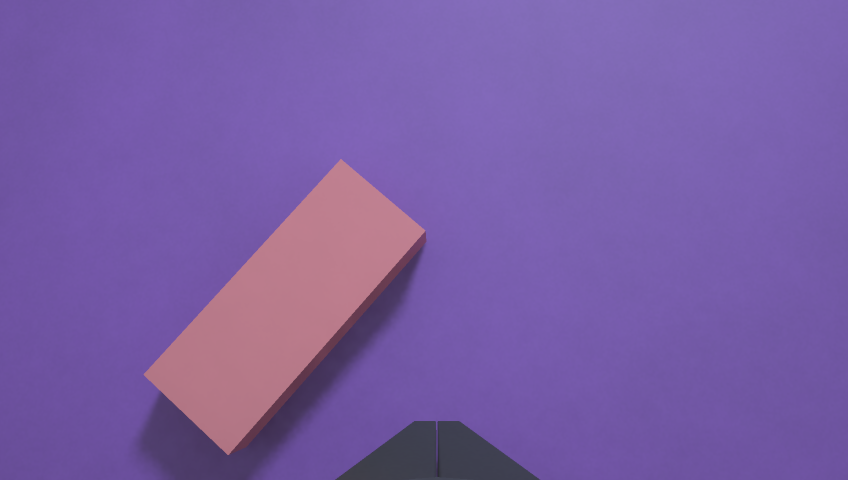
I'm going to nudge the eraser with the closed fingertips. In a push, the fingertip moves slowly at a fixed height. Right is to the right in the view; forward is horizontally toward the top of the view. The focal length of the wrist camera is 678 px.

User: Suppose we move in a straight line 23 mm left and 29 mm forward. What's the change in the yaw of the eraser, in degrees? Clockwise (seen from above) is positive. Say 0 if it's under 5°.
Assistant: -18
